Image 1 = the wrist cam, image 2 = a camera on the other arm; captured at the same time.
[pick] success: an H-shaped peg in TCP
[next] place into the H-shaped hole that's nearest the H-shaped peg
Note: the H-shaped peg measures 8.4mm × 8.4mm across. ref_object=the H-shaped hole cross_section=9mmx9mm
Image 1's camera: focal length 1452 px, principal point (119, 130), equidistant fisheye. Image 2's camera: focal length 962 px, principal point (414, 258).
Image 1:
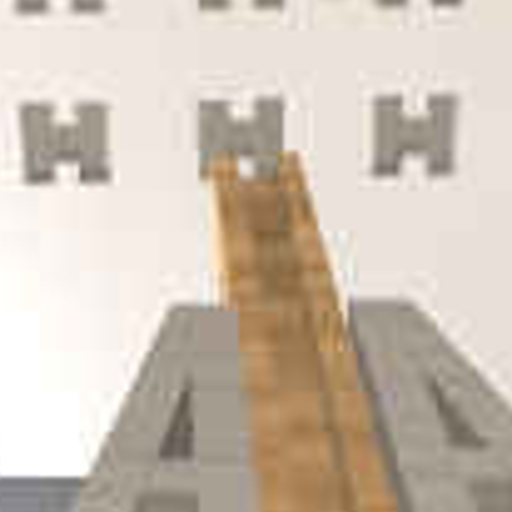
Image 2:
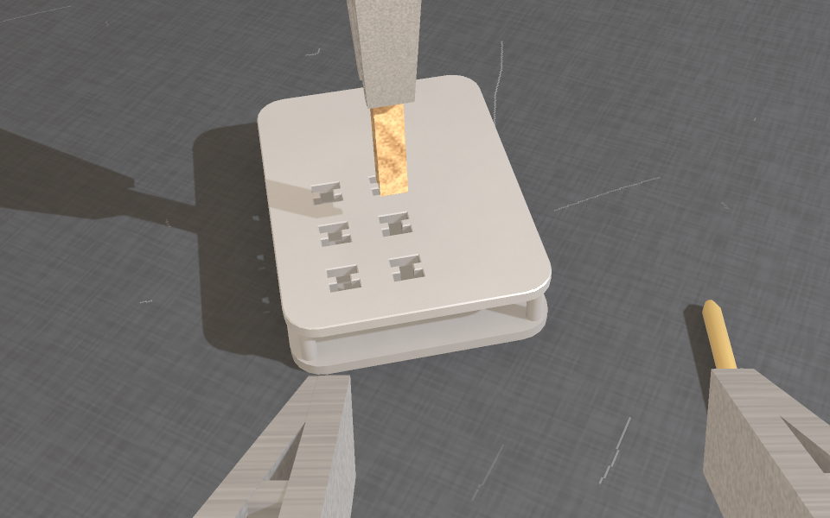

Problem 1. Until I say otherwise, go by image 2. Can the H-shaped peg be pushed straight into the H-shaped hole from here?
Yes. It's lined up and straight, so slide it straight in.
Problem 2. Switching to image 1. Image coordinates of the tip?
(254, 194)
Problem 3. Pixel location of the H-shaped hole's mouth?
(242, 140)
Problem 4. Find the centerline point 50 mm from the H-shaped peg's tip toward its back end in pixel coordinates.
(305, 470)
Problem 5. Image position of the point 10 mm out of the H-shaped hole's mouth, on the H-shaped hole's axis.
(248, 173)
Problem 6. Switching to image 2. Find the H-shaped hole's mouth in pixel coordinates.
(395, 223)
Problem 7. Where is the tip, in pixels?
(392, 185)
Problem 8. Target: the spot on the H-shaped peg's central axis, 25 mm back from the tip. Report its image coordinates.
(387, 120)
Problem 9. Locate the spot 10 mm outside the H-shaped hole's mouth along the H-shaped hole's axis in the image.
(393, 200)
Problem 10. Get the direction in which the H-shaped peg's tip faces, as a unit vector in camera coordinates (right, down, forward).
[0.03, 0.69, 0.73]
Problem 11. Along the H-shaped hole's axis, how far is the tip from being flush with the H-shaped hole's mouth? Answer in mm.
16.0 mm
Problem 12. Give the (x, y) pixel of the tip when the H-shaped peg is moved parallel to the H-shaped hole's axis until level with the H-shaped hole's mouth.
(394, 223)
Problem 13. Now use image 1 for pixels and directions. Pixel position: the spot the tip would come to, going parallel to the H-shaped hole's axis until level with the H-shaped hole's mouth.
(244, 139)
